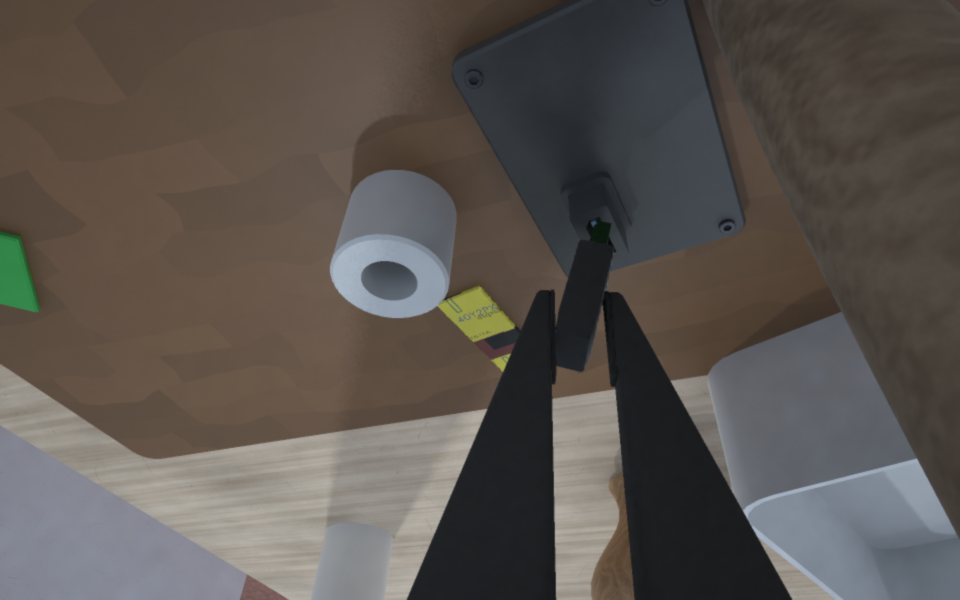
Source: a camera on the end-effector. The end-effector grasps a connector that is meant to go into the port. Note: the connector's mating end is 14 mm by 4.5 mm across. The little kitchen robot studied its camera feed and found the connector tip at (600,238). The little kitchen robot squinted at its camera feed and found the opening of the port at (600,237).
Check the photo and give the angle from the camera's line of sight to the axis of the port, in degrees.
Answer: 42
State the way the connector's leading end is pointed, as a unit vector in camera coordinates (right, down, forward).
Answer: [0.30, -0.78, 0.55]
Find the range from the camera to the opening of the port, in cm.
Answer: 17.9 cm
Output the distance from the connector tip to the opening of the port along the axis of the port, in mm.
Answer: 3.9
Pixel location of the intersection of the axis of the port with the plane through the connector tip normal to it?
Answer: (601,246)
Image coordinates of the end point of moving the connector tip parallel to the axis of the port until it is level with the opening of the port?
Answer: (599,229)
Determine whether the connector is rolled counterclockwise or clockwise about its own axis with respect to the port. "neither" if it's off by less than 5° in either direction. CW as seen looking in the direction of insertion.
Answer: clockwise
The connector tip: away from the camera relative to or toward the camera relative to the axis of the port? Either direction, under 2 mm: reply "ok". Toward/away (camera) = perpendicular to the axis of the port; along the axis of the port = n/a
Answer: toward
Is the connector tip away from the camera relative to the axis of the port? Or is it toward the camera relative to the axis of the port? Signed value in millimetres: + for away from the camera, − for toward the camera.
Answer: -3.1
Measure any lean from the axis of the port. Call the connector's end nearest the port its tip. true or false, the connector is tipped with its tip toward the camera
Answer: true
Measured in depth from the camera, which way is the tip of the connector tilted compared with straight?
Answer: Toward the camera
